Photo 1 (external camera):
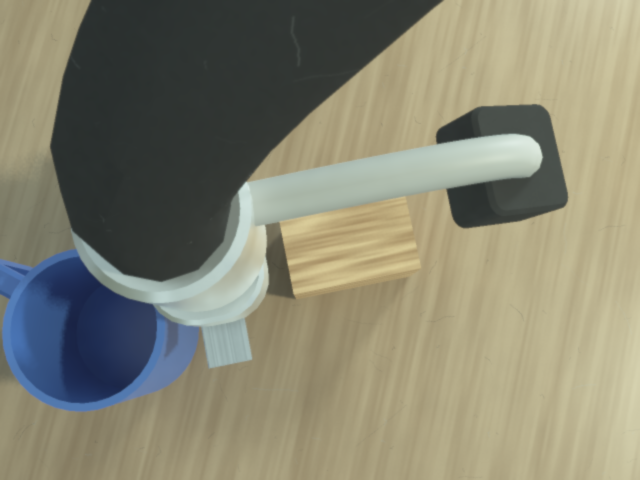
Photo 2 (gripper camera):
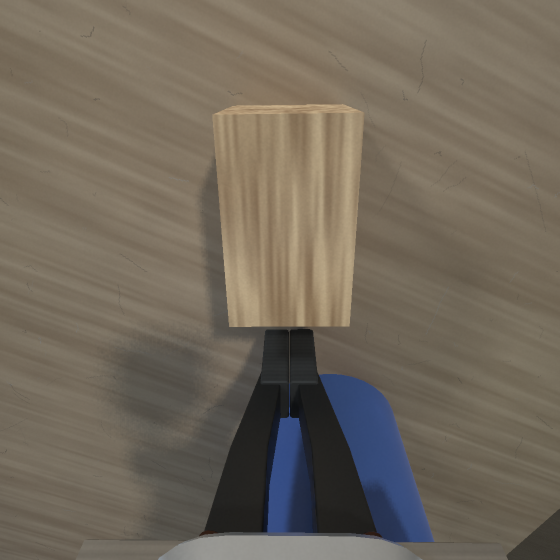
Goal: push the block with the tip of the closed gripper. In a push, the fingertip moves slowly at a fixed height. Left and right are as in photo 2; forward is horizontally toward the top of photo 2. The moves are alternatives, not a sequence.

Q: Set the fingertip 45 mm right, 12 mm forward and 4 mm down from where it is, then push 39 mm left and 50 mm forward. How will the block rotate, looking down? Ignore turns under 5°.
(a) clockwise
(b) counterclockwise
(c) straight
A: a

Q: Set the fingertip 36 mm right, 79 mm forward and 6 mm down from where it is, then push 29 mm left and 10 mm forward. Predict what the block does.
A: It slides, and turns counterclockwise by about 30° (seen from above).

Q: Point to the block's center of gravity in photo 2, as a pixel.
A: (288, 210)
